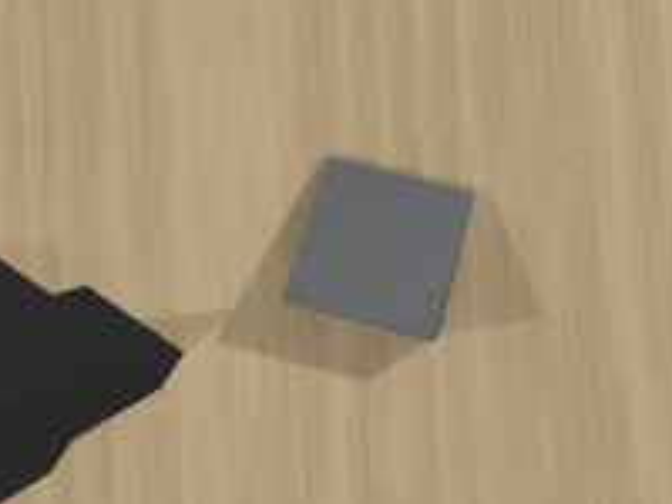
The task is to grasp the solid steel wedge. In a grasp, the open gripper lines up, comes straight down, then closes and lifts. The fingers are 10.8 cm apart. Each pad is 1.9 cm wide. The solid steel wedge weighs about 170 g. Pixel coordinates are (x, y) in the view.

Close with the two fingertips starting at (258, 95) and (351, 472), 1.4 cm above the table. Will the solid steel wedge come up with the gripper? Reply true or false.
false
